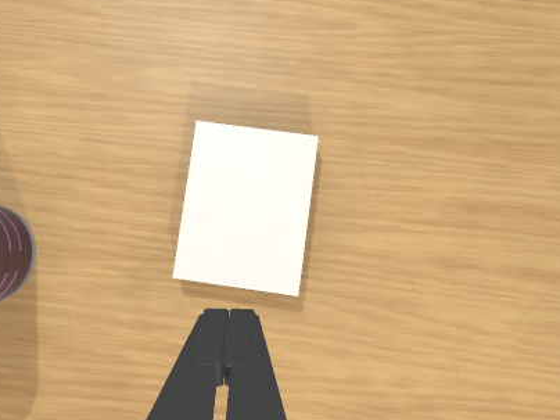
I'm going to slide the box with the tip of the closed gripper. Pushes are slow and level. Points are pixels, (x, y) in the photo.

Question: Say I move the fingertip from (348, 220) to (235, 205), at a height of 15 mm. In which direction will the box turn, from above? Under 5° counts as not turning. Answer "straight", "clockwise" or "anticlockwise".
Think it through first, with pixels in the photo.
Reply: In the photo, it goes mostly left.
The center of mass is at (246, 207).
The push's line passes through the center of mass.
Pushing left, through the center of mass, slides it with almost no turn.
Answer: straight
